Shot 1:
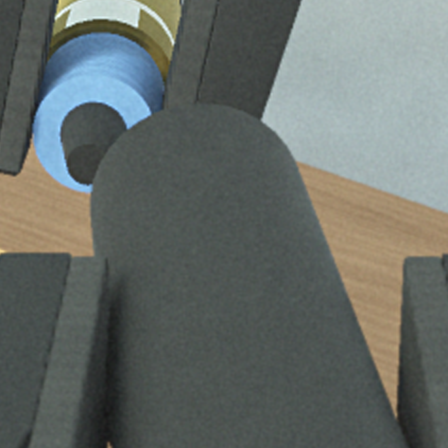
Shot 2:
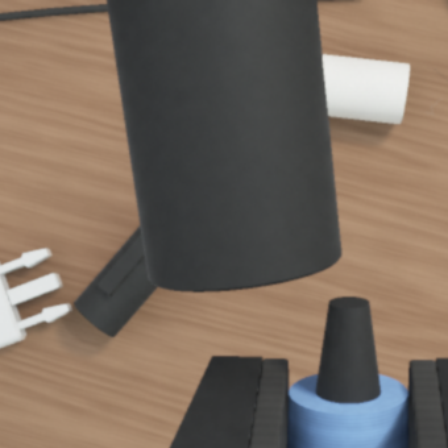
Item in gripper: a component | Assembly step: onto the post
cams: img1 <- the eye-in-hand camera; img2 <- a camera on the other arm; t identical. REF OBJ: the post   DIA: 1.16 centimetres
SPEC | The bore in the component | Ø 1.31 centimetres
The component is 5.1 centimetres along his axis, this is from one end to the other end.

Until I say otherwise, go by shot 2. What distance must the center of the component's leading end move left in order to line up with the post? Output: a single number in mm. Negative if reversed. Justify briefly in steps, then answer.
Leading end at (244, 267), post at (349, 302)
Gap along the axis ≈ 3.0 mm
Pushed straight on, it lands at (245, 301)
Its miss has a component of 103.4 px left
Scale that way ≈ 11.62 px/mm
Offset = 103.4 / 11.62 = 8.9 mm
=> -8.9
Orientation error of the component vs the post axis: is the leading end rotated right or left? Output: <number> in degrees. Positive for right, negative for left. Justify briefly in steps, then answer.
Leading end at (244, 267)
20 mm back along its center line: (214, 26)
If it were straight, that would be at (239, 25)
The difference has a component of 25.3 px left
At about 12.43 px/mm, that's 25.3 / 12.43 = 2.0 mm
Its tail end leans asin(2.0 / 20) = 6° that way, so its leading end points right
=> 6
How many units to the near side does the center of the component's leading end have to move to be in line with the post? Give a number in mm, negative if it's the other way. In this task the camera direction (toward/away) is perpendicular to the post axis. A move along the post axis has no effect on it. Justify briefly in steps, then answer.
Shot 2: leading end at (244, 267), post at (349, 302)
Shot 1: leading end at (196, 203), post at (88, 165)
Let g be the gap along the axis, d the offset away from shot 2's camera, and s the offset to the right in shot 2
s ≈ -8.9 mm
In shot 2 it looks 2.9 mm out along the axis: 0.96 g + 0.3 d + 0.01 s = 2.9
In shot 1 it looks 1.3 mm out along the axis: 0.32 g + 0.95 d + 0.03 s = 1.3
Solving: g = 2.9 mm, d = 0.7 mm
=> 0.7
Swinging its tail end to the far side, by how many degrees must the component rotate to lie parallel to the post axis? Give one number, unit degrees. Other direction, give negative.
-3
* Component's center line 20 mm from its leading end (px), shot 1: (223, 319)
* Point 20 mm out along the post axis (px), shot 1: (70, 254)
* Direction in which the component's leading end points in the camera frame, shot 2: [0.13, 0.95, 0.30]
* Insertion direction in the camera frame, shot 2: [0.03, 0.93, 0.35]
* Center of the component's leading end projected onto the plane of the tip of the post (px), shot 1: (196, 190)
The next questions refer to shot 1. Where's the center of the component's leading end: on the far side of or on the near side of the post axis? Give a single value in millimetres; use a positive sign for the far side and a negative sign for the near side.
1.3
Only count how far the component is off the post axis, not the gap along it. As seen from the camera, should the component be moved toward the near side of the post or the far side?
near
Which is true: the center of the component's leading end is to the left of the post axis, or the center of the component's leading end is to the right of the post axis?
Right
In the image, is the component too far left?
No
